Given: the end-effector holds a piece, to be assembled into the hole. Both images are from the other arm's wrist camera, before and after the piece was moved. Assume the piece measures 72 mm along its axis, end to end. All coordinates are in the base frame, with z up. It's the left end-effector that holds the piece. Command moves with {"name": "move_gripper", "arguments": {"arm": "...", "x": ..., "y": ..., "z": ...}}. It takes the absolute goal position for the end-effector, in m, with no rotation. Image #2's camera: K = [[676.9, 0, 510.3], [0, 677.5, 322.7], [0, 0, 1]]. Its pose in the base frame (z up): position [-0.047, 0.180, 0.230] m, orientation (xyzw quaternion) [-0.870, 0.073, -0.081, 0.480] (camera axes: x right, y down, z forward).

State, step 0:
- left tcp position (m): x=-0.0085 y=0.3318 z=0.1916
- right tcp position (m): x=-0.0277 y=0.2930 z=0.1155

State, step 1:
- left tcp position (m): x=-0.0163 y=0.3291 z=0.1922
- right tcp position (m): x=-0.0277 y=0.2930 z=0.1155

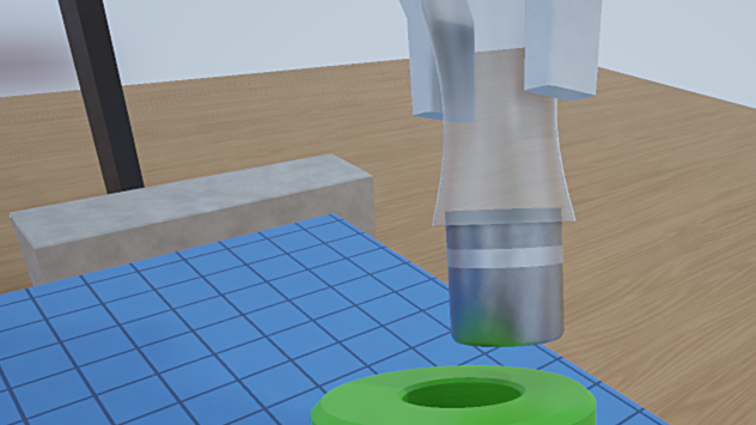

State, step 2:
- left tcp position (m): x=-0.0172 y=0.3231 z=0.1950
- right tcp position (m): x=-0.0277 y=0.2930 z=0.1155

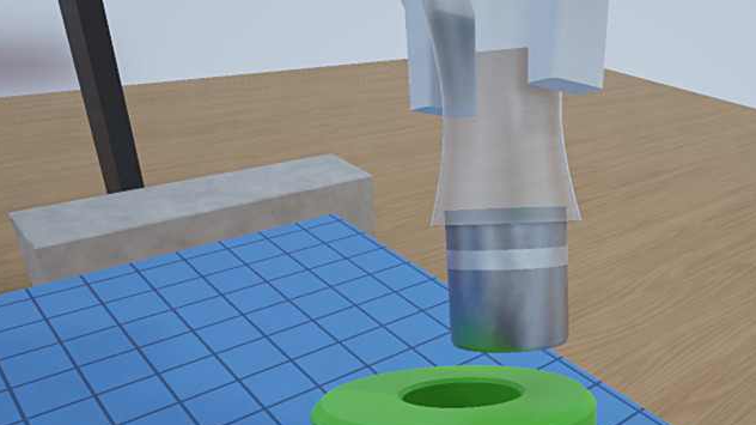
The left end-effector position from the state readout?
x=-0.0172 y=0.3231 z=0.1950
